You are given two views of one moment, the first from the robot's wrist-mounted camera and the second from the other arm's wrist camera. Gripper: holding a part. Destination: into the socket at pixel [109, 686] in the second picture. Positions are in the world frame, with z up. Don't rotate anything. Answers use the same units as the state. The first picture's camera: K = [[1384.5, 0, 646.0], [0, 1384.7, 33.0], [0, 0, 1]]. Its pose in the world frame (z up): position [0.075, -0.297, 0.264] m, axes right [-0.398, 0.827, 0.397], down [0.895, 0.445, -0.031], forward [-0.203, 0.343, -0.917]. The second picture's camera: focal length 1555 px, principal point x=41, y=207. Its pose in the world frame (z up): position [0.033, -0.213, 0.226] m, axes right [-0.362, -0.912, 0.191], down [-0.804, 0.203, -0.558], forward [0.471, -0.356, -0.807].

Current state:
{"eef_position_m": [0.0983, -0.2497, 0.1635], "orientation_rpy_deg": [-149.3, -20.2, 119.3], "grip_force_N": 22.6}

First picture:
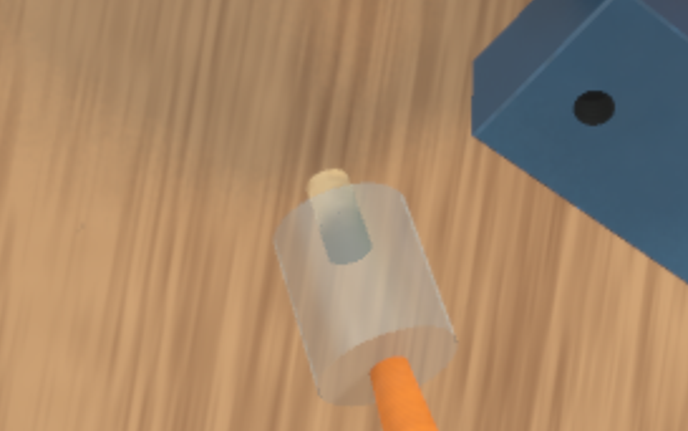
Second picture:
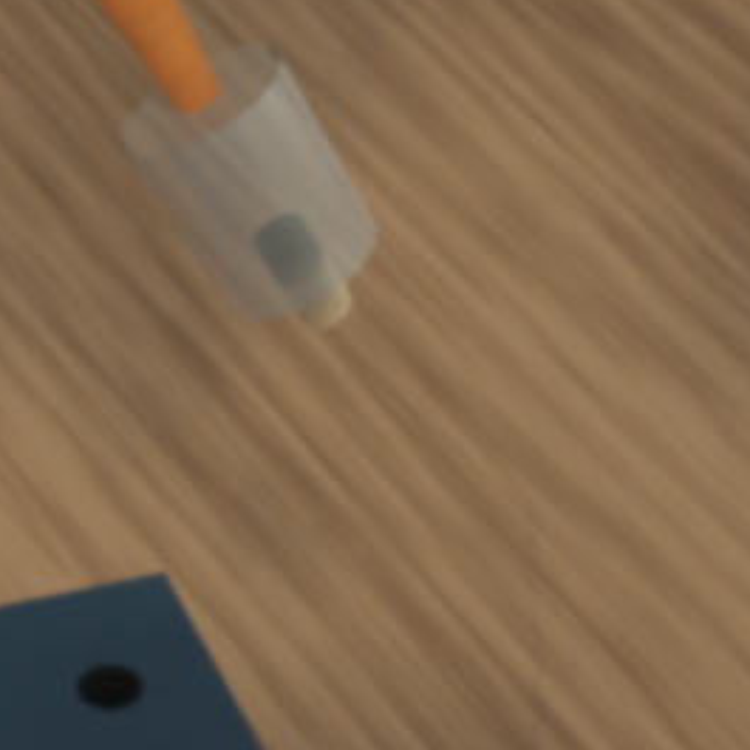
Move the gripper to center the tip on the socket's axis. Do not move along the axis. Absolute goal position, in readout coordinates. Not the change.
[0.0895, -0.2258, 0.1697]

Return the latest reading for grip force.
22.6 N

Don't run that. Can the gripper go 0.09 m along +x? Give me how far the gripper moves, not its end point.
[0.0900, 0.0000, 0.0000]
